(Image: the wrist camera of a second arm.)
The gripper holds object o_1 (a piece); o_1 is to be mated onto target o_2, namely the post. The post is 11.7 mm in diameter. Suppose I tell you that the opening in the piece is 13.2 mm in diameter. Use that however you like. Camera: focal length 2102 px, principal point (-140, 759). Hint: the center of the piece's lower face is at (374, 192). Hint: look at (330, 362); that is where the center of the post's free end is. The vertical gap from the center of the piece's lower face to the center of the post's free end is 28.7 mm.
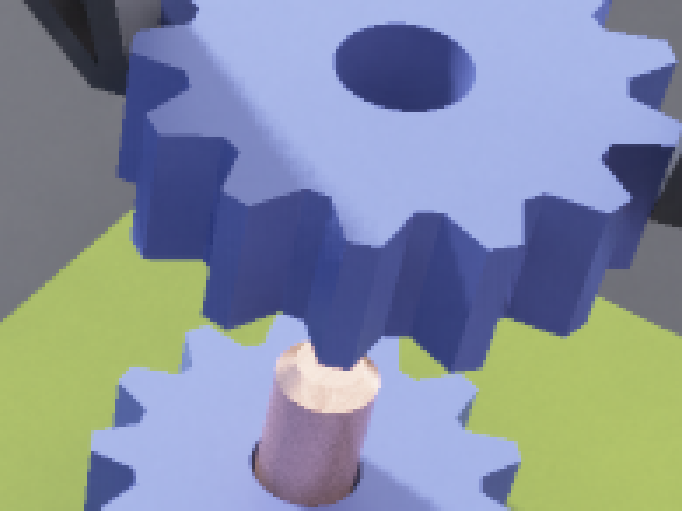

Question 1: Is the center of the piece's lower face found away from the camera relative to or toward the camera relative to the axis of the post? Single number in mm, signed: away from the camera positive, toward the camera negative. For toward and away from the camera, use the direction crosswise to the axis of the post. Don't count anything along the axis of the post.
-6
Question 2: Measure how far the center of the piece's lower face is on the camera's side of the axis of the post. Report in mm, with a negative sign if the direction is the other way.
6
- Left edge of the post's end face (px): (296, 356)
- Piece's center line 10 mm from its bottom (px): (394, 109)
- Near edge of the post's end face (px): (325, 386)
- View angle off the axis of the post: 47°
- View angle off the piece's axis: 51°
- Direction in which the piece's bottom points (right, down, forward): [0.01, 0.57, 0.82]
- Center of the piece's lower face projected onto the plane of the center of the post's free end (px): (324, 400)
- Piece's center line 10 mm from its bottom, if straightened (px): (394, 109)
